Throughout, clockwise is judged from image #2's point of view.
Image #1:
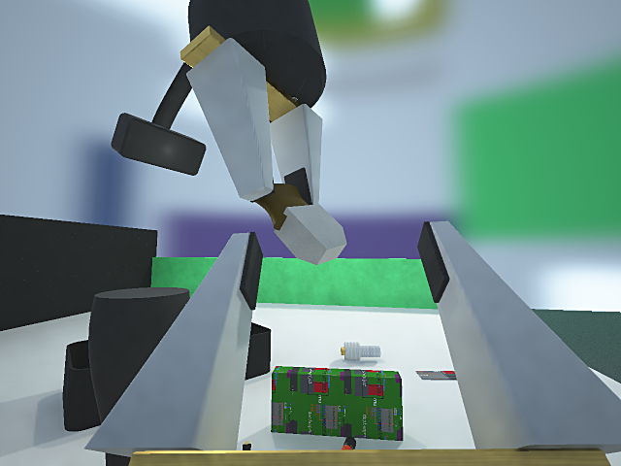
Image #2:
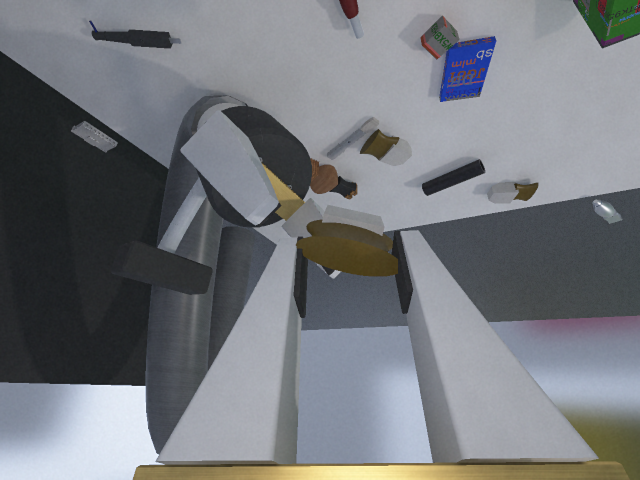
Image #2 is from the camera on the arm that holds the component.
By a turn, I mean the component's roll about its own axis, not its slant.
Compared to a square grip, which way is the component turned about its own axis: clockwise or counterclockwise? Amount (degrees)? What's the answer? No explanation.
16 deg clockwise

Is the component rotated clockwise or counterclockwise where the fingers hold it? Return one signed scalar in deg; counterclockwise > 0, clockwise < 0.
-16

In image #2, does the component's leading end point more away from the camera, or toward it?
Away
